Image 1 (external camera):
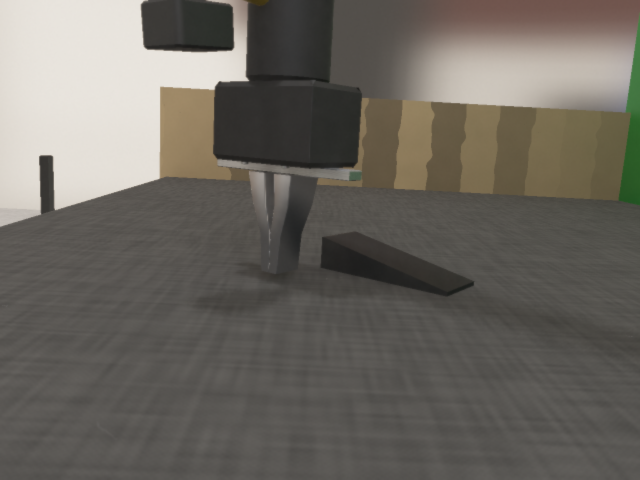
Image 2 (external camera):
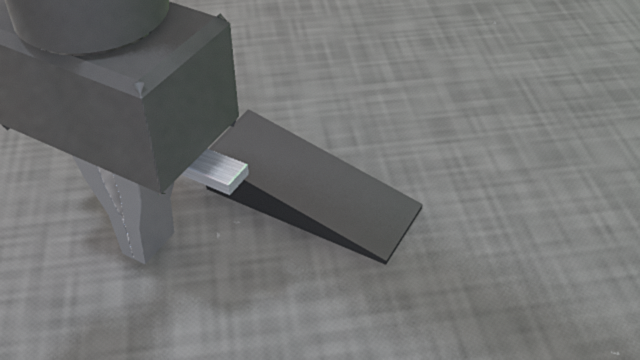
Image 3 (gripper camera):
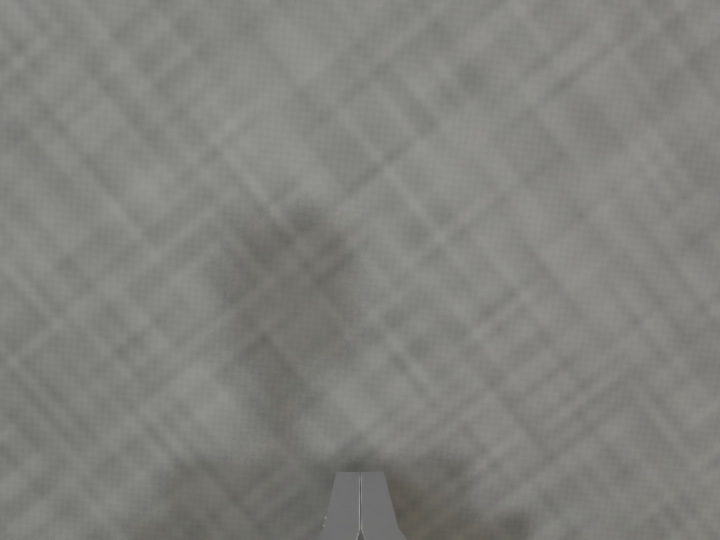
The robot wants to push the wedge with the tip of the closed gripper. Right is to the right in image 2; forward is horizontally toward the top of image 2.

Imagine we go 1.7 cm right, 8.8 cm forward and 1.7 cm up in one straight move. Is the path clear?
Yes
